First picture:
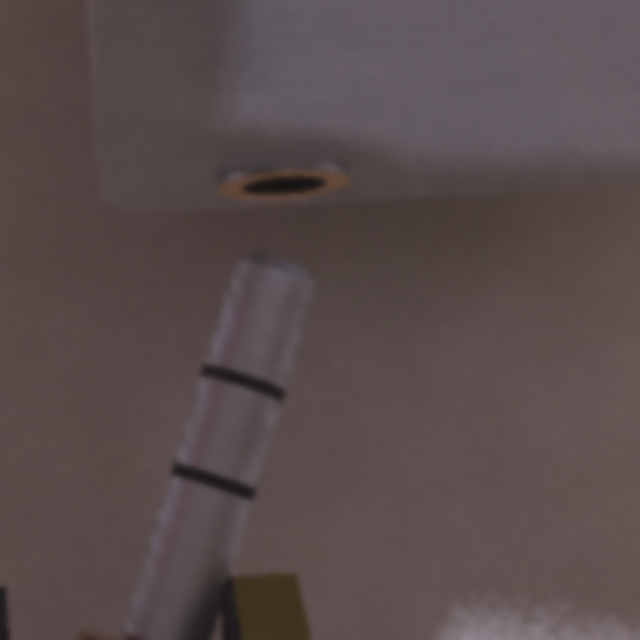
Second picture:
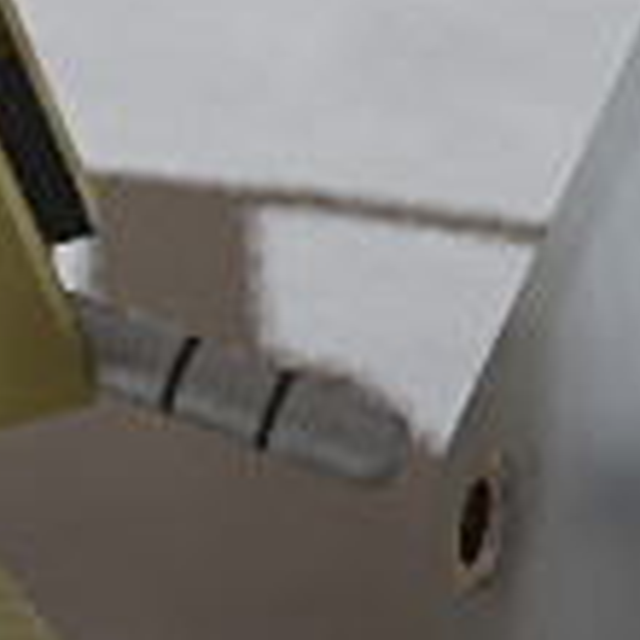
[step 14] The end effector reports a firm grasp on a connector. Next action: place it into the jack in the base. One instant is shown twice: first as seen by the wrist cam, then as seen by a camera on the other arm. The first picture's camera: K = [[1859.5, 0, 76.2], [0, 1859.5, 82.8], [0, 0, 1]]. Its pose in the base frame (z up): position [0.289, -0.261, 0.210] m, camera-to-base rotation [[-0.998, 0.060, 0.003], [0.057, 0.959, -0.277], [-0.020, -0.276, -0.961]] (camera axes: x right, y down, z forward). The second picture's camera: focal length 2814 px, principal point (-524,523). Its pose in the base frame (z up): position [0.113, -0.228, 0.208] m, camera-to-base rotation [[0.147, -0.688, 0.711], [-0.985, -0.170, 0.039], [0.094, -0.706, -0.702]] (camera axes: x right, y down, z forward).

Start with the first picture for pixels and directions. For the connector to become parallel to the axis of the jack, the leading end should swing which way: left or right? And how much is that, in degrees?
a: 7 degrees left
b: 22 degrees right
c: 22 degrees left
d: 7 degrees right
c

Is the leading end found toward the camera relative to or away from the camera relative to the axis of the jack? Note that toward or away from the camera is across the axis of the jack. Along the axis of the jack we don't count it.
Toward

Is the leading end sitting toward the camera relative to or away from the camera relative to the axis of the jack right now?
Toward
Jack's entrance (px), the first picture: (284,185)
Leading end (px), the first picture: (279,263)
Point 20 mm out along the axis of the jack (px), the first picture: (307,443)
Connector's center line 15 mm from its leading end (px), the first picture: (221,455)
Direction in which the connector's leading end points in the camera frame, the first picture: [0.31, -0.93, 0.21]
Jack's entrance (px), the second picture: (475,522)
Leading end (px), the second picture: (399,457)
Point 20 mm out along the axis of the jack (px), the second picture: (209,477)
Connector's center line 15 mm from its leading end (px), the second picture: (206,385)
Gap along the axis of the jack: 6.8 mm
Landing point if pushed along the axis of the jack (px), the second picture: (491,473)
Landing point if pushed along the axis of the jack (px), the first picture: (271,174)
